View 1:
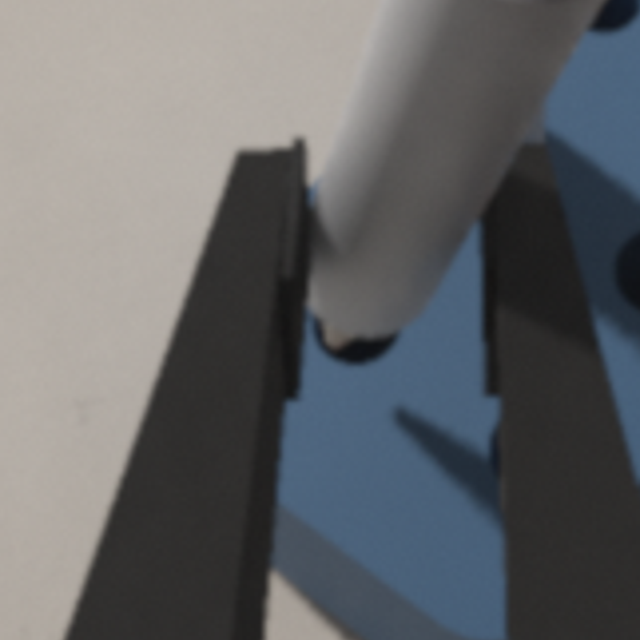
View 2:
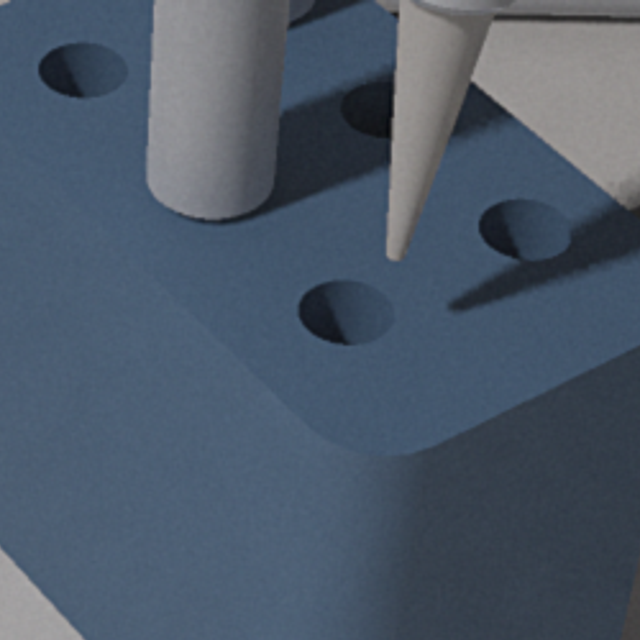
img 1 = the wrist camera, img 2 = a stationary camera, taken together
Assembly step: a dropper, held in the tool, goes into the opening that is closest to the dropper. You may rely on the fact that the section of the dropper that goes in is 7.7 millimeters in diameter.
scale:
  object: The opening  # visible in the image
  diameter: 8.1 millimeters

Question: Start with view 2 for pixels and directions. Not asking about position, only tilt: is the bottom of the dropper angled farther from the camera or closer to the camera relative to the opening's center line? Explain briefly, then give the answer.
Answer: Bottom at (395, 255)
20 mm back along its center line: (441, 33)
If it were straight, that would be at (421, 52)
The difference has a component of 23.8 px farther from the camera
At about 7.99 px/mm, that's 23.8 / 7.99 = 3.0 mm
Its back end leans asin(3.0 / 20) = 9° that way, so its bottom points closer to the camera
Final answer: Closer

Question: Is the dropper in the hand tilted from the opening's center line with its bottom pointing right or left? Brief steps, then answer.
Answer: Bottom at (395, 255)
20 mm back along its center line: (441, 33)
If it were straight, that would be at (421, 52)
The difference has a component of 17.8 px right
At about 13.17 px/mm, that's 17.8 / 13.17 = 1.4 mm
Its back end leans asin(1.4 / 20) = 4° that way, so its bottom points left
Final answer: Left

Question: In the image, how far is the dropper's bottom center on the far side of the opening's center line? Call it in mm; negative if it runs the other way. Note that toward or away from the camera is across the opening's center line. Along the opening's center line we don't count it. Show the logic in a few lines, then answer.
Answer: View 2: bottom at (395, 255), opening at (346, 312)
View 1: bottom at (335, 338), opening at (356, 320)
Let g be the gap along the axis, d the offset away from view 2's camera, and s the offset to the right in view 2
s ≈ 3.5 mm
In view 2 it looks 4.9 mm out along the axis: 0.75 g + 0.66 d - 0.01 s = 4.9
In view 1 it looks -2.1 mm across the axis (right is positive): 1.0 d = -2.1
Solving: g = 8.4 mm, d = -2.1 mm
Final answer: -2.1

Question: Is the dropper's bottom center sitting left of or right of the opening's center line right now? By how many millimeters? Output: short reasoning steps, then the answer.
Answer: Bottom at (395, 255), opening at (346, 312)
Gap along the axis ≈ 8.4 mm
Pushed straight in, it lands at (385, 333)
Its miss has a component of 41.7 px right
Scale that way ≈ 12.04 px/mm
Offset = 41.7 / 12.04 = 3.5 mm
Final answer: Right, 3.5 mm

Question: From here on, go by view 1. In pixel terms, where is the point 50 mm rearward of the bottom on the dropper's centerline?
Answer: (410, 170)

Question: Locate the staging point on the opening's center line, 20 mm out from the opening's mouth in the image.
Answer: (344, 255)

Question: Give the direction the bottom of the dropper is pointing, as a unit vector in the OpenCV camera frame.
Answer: [-0.16, 0.43, 0.89]

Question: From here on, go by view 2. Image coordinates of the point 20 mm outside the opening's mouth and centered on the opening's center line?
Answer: (368, 119)

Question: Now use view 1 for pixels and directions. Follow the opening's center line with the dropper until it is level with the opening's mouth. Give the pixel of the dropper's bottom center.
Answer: (340, 363)
